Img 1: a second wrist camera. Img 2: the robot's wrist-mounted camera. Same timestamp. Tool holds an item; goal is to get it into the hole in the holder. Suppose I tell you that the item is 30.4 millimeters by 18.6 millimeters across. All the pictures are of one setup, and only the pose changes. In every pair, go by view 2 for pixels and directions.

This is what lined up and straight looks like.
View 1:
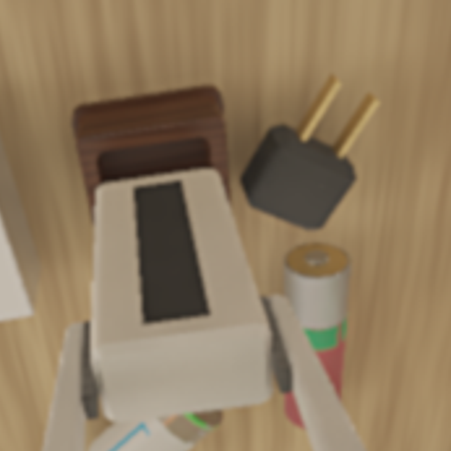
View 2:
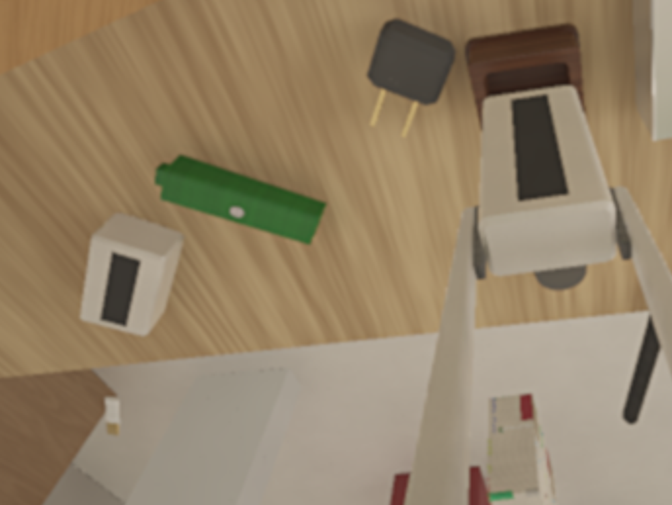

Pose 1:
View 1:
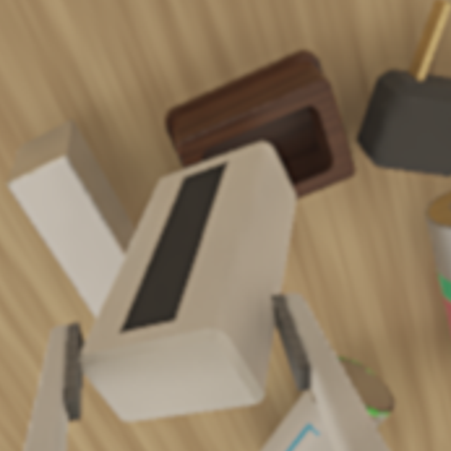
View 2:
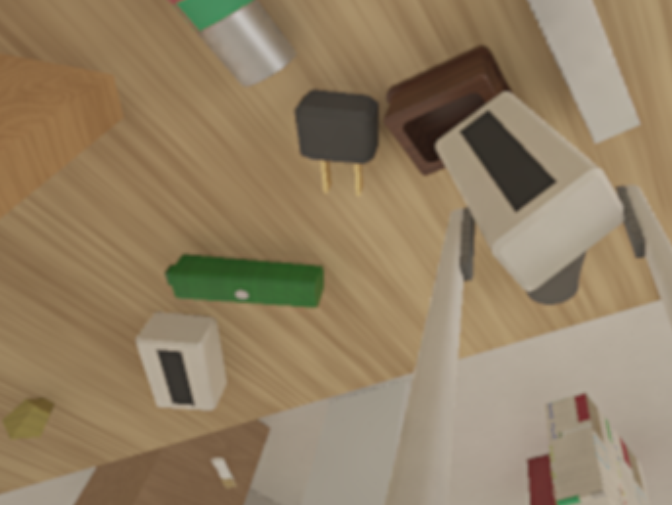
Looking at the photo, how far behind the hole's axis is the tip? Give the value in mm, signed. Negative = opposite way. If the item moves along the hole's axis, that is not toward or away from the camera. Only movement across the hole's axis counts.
-4

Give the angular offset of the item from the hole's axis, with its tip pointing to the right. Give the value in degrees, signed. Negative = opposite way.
-16

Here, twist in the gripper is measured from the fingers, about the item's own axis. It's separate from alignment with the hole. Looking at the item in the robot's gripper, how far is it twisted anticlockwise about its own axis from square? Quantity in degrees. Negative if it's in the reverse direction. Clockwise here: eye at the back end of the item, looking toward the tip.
23

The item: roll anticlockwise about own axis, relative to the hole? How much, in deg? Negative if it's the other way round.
5
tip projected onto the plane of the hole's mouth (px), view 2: (484, 120)

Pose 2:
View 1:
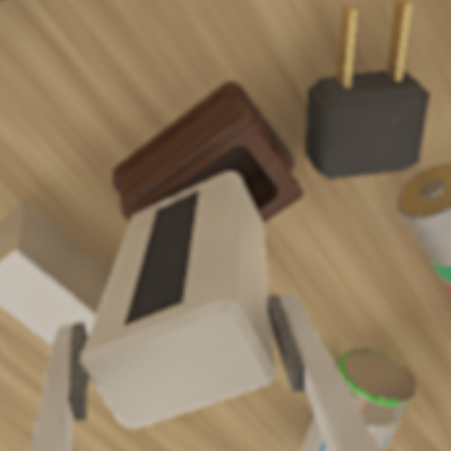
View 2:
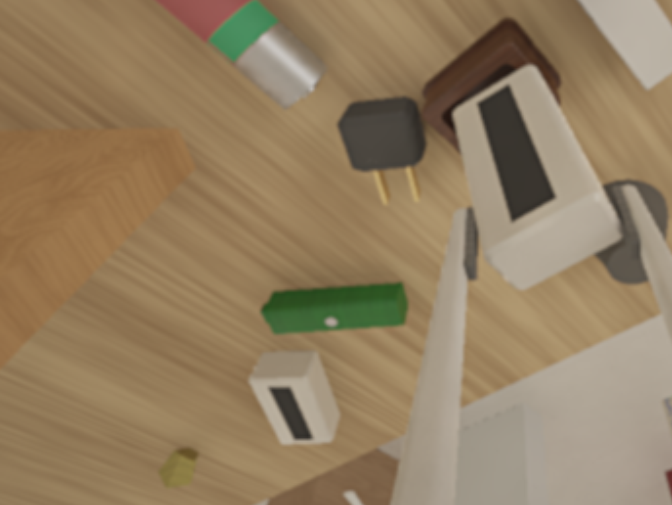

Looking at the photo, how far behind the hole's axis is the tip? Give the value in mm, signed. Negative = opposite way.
-3

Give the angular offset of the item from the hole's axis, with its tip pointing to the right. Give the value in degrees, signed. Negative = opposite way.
-11

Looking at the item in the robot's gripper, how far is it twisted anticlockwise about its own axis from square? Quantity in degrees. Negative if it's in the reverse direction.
21

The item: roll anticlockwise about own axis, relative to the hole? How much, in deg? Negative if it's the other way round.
-10
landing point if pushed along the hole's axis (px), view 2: (504, 100)
